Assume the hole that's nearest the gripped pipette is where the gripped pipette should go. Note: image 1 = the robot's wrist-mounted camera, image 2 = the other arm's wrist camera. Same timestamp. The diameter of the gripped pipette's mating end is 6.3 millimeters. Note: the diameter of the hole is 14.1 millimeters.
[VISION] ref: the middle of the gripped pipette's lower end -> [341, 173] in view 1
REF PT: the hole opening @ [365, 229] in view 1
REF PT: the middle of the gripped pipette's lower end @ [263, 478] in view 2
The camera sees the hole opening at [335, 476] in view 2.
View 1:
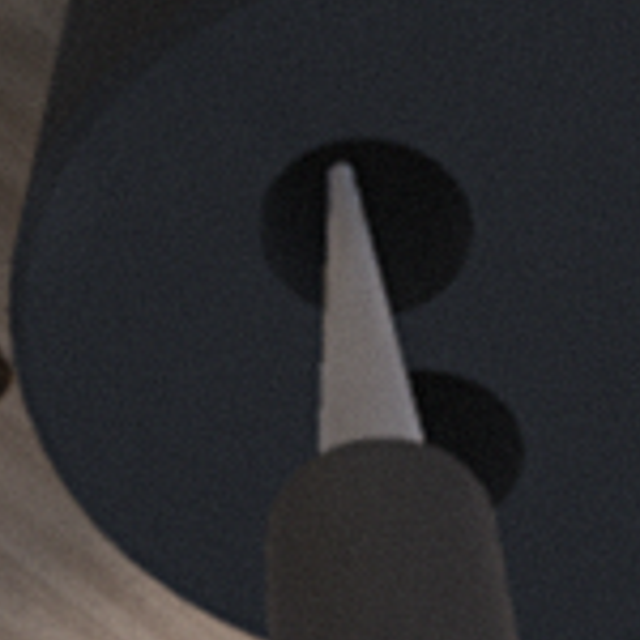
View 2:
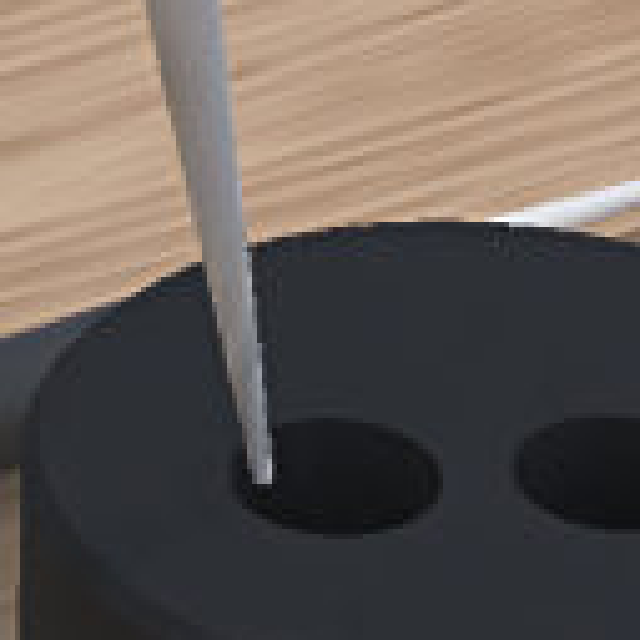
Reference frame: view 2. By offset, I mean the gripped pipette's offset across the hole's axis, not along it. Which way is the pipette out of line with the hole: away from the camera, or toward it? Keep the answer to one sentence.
It is out of line toward the camera.
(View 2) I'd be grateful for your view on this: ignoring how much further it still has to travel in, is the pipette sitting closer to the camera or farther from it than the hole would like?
closer
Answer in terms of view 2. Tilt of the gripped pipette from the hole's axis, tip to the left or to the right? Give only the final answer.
right
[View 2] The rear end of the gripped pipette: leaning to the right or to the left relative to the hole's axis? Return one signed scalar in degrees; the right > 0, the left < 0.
-11
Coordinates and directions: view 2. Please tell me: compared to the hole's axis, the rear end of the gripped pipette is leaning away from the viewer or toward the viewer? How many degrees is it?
away, 5°
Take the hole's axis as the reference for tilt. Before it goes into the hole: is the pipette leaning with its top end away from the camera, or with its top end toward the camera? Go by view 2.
away
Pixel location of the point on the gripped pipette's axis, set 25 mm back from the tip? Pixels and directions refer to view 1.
[358, 328]
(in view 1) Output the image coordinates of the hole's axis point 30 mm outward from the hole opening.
[354, 515]
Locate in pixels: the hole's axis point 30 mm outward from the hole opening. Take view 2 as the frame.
[356, 67]
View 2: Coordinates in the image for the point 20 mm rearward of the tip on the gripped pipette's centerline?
[216, 199]
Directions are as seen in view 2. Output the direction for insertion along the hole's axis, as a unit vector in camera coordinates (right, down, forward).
[-0.06, 0.86, 0.51]
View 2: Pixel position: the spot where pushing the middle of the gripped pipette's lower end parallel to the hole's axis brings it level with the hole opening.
[263, 482]
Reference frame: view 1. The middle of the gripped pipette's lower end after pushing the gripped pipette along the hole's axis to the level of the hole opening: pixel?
[341, 170]
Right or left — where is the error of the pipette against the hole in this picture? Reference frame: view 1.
Left
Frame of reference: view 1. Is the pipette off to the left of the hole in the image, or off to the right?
It's off to the left.
